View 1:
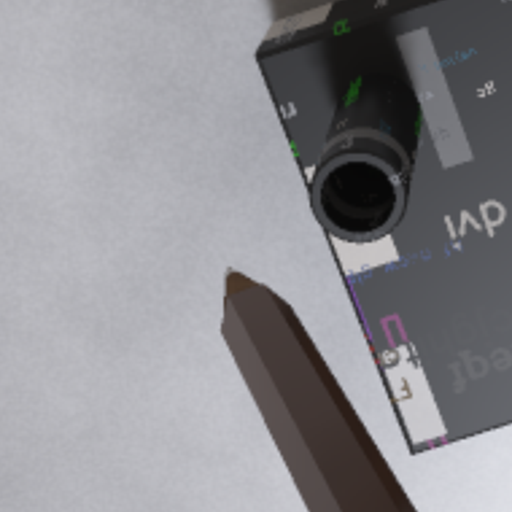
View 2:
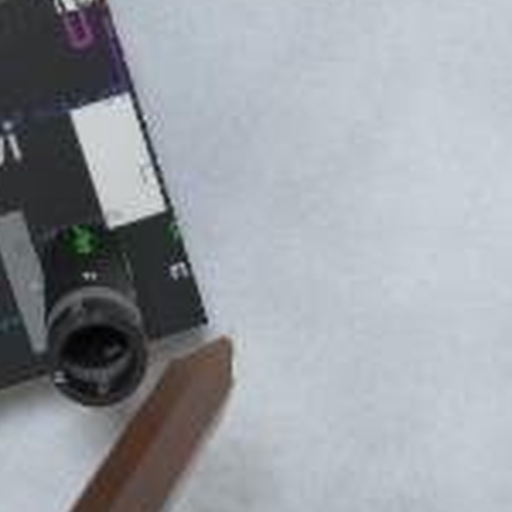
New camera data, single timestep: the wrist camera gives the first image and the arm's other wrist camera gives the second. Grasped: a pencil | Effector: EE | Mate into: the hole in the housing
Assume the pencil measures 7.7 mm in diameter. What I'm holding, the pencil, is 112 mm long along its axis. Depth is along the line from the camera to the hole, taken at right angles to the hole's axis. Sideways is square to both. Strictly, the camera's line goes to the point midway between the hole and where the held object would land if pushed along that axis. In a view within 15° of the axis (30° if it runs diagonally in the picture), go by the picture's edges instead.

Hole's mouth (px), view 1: (358, 197)
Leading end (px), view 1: (229, 270)
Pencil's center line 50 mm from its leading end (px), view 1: (317, 430)
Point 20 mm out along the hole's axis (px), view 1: (344, 250)
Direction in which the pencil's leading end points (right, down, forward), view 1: [-0.34, -0.30, 0.89]
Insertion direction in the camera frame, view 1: [-0.05, -0.33, 0.94]
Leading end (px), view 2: (230, 334)
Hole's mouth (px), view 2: (97, 360)
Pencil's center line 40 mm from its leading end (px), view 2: (147, 470)
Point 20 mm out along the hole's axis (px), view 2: (105, 421)
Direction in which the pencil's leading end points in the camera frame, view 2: [0.24, -0.33, 0.91]
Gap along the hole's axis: 8.8 mm
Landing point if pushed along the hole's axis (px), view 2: (222, 310)
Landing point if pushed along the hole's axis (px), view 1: (239, 246)

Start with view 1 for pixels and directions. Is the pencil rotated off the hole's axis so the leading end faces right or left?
Left

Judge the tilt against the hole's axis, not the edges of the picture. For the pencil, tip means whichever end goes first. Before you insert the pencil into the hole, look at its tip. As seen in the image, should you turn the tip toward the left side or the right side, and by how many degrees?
The right side, 15 degrees

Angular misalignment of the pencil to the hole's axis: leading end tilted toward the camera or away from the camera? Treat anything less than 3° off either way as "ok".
Away

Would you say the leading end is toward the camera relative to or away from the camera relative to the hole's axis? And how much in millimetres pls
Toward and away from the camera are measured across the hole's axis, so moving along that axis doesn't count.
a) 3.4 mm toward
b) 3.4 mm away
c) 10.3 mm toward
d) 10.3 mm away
d

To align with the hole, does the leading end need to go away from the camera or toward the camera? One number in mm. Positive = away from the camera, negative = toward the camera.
-10.3

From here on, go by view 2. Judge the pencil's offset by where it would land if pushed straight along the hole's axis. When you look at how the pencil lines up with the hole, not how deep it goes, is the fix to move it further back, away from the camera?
Yes
